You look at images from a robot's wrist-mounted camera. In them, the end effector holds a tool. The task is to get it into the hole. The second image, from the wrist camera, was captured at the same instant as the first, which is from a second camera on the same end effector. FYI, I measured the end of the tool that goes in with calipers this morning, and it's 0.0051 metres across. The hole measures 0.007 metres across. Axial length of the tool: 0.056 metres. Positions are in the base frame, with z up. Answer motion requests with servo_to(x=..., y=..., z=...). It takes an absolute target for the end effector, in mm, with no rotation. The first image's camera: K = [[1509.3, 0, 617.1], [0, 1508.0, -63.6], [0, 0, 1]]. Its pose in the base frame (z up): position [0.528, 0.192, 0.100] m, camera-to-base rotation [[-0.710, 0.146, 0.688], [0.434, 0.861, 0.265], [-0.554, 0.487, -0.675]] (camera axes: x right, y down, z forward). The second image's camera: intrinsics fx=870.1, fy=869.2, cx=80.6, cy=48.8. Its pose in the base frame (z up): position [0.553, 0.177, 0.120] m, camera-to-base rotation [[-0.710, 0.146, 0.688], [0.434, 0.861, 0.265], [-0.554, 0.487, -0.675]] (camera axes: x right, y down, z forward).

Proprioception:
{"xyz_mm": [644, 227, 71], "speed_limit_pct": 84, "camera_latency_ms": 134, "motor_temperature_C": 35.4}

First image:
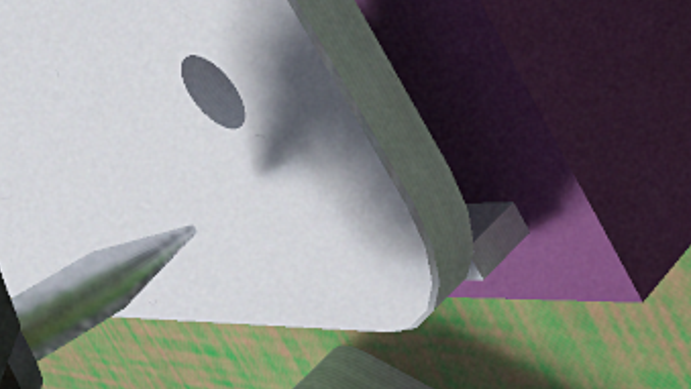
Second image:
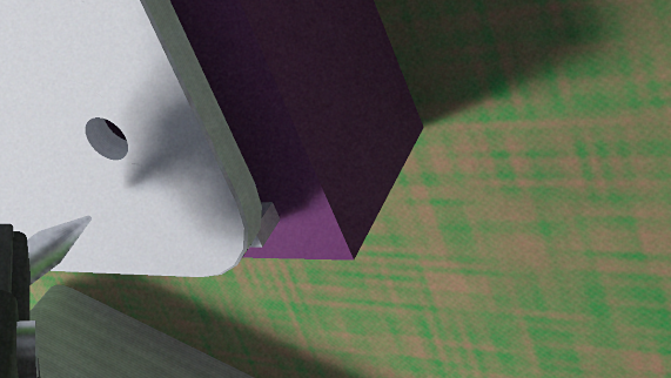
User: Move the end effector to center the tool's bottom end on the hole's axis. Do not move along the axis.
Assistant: servo_to(x=639, y=218, z=71)

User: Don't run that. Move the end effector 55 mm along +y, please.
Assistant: servo_to(x=644, y=282, z=71)

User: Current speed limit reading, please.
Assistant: 84%
